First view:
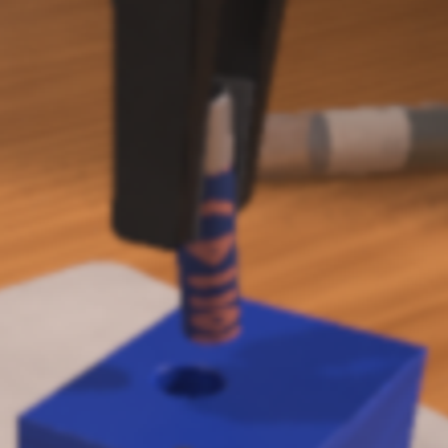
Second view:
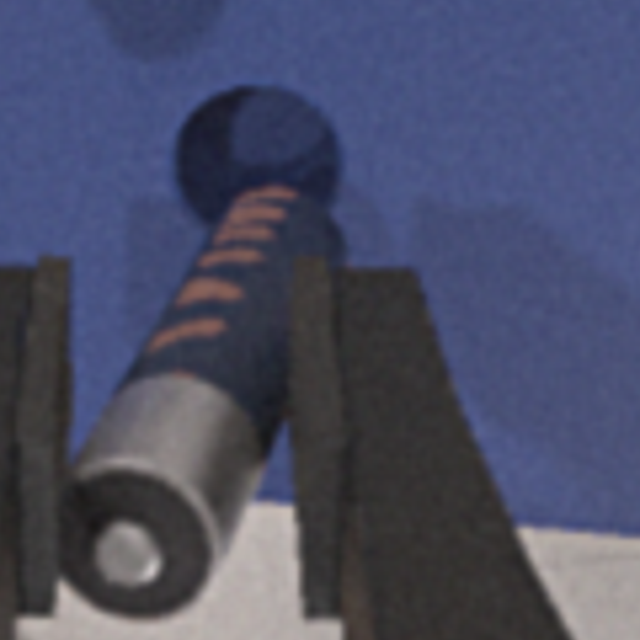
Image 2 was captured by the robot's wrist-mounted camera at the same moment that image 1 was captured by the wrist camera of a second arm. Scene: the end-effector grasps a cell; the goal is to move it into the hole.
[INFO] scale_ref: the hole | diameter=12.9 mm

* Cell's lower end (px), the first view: (211, 329)
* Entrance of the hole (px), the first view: (188, 379)
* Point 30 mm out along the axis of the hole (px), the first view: (198, 222)
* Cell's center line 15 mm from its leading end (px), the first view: (206, 255)
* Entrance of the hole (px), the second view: (255, 165)
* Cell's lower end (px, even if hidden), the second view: (279, 255)
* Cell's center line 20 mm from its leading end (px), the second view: (221, 368)
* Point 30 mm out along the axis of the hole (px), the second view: (243, 348)
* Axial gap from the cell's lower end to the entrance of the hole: 9.9 mm
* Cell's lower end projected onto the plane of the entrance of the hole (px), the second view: (282, 199)
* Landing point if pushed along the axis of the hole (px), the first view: (207, 379)
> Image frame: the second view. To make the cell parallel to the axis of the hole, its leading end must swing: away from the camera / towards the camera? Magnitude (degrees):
3° towards
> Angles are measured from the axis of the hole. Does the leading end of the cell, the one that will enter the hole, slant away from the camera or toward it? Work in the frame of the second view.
away
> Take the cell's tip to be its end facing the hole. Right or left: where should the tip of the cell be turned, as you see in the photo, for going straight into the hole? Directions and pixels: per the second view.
left
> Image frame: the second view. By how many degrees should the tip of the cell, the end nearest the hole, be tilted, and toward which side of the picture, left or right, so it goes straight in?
10° to the left
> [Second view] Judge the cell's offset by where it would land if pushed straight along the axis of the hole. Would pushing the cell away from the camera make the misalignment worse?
Yes
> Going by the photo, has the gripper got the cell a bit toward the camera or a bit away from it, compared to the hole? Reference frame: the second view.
A bit away from the camera, 2.8 mm.
